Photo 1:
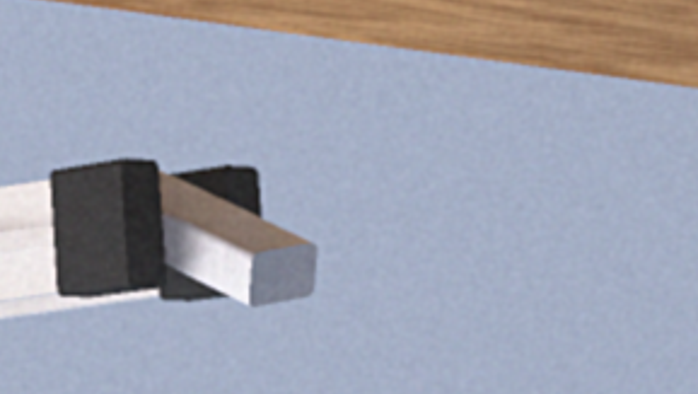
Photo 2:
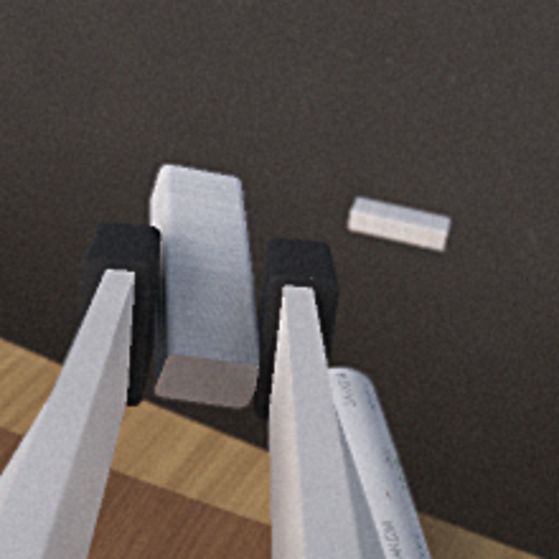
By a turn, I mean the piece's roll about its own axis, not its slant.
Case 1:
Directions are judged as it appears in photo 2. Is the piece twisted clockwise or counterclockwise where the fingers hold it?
Clockwise
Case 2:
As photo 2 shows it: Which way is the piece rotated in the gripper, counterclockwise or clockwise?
Clockwise
